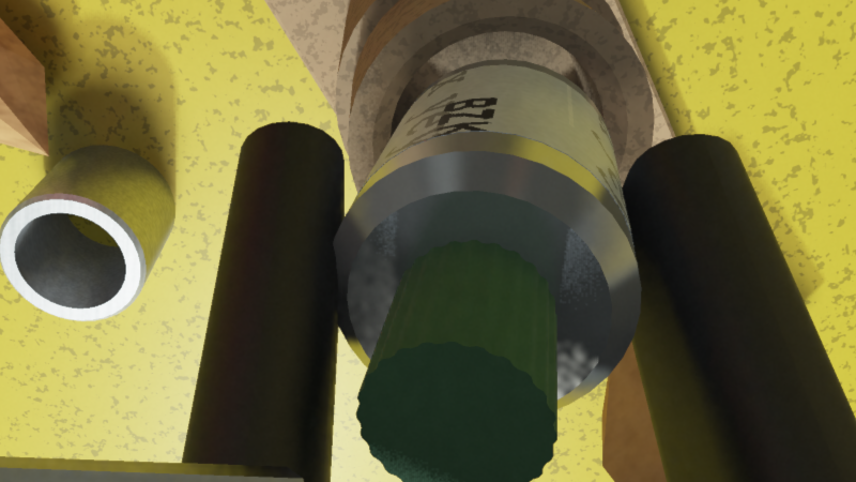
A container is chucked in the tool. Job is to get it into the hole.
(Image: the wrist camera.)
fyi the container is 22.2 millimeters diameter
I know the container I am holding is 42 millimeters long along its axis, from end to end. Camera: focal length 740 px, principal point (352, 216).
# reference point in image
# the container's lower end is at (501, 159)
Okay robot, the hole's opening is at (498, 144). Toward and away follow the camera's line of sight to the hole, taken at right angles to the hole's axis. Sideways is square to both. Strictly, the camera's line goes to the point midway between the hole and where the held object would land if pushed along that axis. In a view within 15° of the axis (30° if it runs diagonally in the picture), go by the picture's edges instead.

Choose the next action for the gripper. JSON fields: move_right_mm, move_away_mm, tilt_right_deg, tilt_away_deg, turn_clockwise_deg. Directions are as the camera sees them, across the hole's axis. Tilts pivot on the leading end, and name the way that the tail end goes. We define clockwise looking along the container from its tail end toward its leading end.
{"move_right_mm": 0.4, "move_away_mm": -0.1, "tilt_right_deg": 10, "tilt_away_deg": 7, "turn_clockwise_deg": 0}

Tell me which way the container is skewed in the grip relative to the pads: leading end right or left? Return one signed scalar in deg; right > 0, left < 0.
12
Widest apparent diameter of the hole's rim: 221 px
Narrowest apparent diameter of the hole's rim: 198 px
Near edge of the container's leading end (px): (471, 80)
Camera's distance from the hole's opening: 8.3 cm
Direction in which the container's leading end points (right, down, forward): [0.24, -0.41, 0.88]
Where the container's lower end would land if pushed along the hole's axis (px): (495, 145)
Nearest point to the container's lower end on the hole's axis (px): (504, 157)
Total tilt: 12°
